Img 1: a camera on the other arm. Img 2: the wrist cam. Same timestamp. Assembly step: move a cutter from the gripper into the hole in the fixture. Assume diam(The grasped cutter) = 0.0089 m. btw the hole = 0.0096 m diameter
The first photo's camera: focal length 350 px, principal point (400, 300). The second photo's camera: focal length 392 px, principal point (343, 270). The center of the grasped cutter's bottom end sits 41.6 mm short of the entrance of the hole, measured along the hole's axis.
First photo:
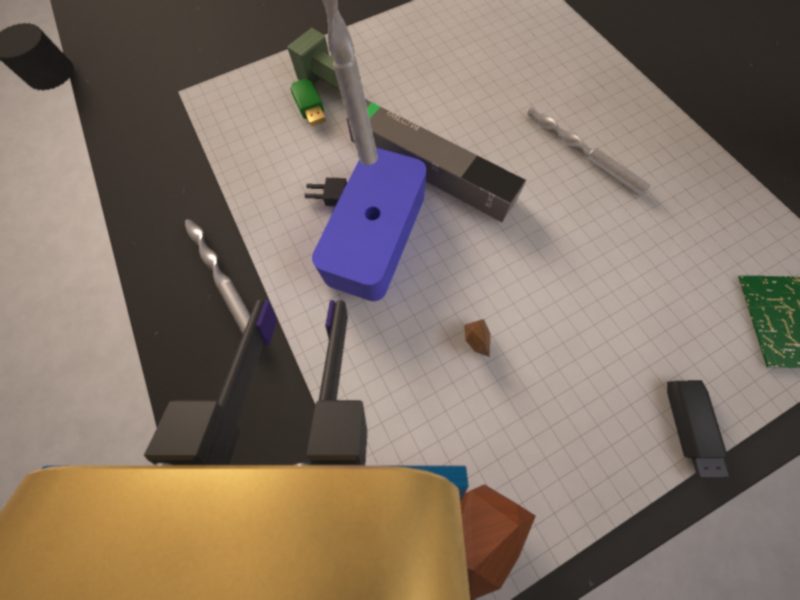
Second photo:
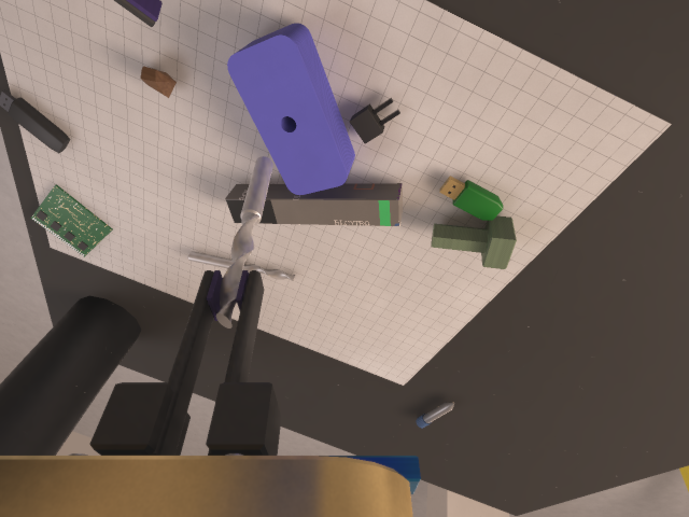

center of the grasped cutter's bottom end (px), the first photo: (369, 160)
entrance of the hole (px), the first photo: (372, 213)
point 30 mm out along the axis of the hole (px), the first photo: (366, 180)
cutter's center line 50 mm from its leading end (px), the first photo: (340, 43)
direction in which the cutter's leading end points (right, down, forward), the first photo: [0.13, 0.49, 0.86]
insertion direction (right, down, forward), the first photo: [0.02, 0.33, 0.94]
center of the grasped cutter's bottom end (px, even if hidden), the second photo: (264, 163)
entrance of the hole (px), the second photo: (288, 124)
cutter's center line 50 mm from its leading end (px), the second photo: (248, 226)
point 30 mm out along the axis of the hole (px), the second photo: (271, 147)
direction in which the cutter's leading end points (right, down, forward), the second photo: [0.00, -0.73, 0.69]
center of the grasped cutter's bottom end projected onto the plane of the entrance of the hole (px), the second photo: (288, 130)
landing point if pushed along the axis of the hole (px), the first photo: (376, 209)
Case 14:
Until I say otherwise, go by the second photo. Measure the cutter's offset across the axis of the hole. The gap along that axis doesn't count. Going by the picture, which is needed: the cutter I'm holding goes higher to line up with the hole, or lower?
higher
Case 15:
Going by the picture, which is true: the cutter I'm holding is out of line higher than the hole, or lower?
lower
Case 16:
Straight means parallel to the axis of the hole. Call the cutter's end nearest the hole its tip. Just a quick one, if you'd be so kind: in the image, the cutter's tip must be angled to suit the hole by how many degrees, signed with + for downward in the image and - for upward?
+3.7°
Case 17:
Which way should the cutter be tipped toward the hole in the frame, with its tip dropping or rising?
dropping
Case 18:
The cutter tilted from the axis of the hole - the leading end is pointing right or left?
left
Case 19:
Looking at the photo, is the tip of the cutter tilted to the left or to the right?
To the left.
